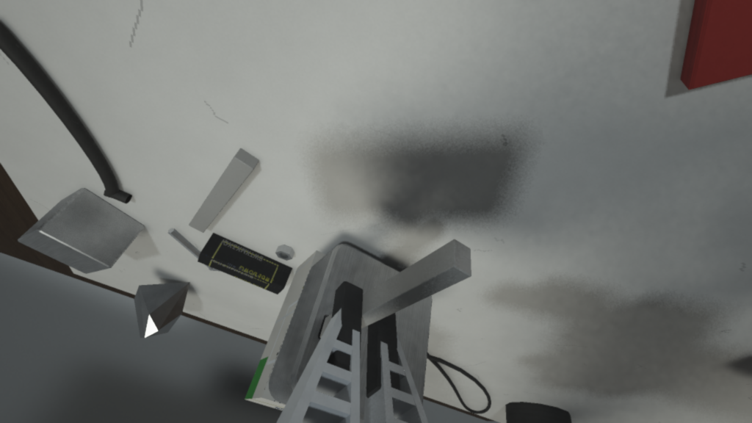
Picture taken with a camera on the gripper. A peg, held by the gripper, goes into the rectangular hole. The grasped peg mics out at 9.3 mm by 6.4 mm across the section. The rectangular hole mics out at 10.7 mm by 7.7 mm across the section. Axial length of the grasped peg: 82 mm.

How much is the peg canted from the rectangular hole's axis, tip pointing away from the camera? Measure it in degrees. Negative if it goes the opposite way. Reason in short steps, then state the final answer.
Tip at (328, 330)
50 mm back along its center line: (394, 294)
If it were straight, that would be at (393, 302)
The difference has a component of 4.5 px away from the camera
At about 2.34 px/mm, that's 4.5 / 2.34 = 1.9 mm
Its rear end leans asin(1.9 / 50) = 2° that way, so its tip points towards the camera
Answer: -2
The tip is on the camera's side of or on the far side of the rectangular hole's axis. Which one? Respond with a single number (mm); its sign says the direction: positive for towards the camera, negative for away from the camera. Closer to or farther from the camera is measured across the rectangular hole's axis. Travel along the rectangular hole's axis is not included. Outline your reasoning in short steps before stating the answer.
Tip at (328, 330), rectangular hole at (329, 329)
Gap along the axis ≈ 1.5 mm
Pushed straight in, it lands at (327, 330)
Its miss has a component of 2.3 px towards the camera
Scale that way ≈ 2.07 px/mm
Offset = 2.3 / 2.07 = 1.1 mm
Answer: 1.1
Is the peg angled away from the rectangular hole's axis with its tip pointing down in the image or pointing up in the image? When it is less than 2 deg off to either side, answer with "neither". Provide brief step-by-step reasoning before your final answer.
Tip at (328, 330)
50 mm back along its center line: (394, 294)
If it were straight, that would be at (393, 302)
The difference has a component of 7.4 px up in the image
At about 3.1 px/mm, that's 7.4 / 3.1 = 2.4 mm
Its rear end leans asin(2.4 / 50) = 3° that way, so its tip points down in the image
Answer: Down
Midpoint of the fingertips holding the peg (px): (365, 297)
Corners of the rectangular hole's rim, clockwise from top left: (325, 314), (339, 321), (333, 344), (318, 338)
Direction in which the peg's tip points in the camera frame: [-0.54, 0.49, 0.68]
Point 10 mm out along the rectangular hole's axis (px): (339, 325)
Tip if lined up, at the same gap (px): (330, 328)
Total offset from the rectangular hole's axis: 1.1 mm
